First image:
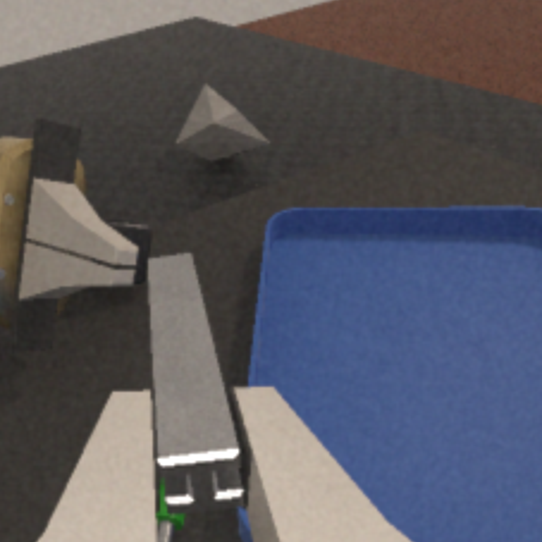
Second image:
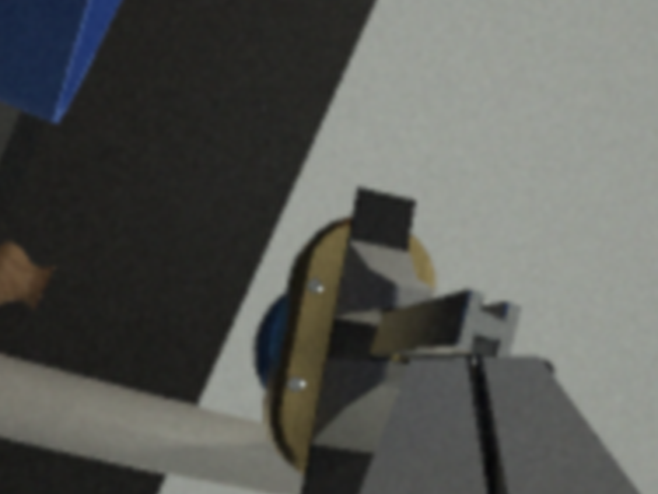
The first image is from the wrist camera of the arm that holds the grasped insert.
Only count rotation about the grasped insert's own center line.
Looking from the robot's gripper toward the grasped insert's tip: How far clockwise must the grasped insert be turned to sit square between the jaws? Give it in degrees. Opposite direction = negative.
7

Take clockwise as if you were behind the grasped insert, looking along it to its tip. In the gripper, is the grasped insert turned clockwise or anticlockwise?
Anticlockwise
